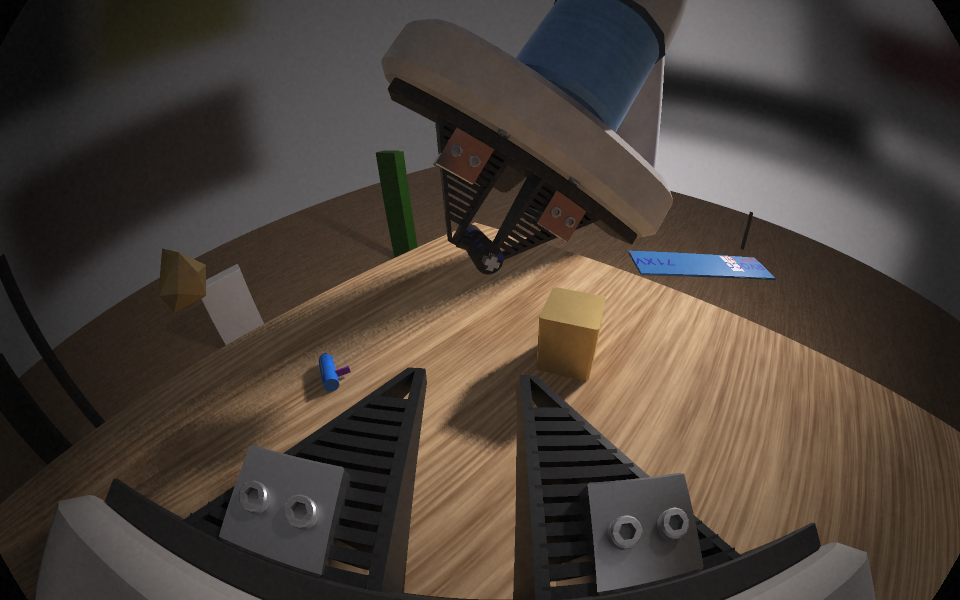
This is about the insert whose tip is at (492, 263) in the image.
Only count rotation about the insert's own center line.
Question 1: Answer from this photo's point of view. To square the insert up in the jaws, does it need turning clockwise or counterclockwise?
Clockwise

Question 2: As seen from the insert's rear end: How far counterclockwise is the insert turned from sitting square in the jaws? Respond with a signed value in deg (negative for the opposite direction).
-9
